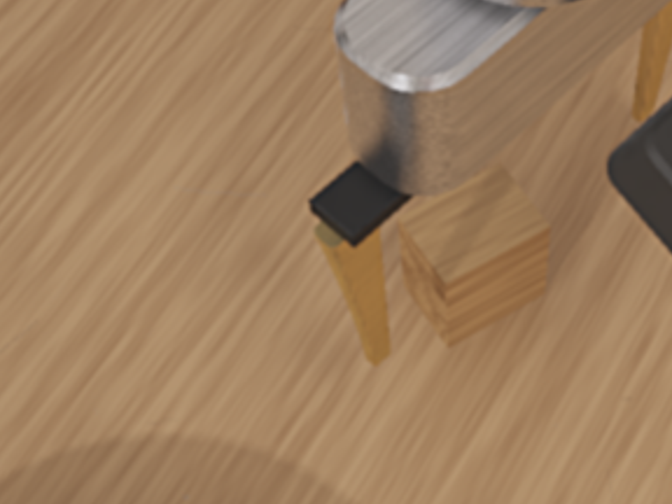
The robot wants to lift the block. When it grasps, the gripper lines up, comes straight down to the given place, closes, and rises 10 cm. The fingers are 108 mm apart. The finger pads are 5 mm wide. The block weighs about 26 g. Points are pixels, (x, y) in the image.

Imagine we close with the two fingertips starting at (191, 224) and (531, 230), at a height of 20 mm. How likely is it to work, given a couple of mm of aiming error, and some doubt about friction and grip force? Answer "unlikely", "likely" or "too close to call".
unlikely
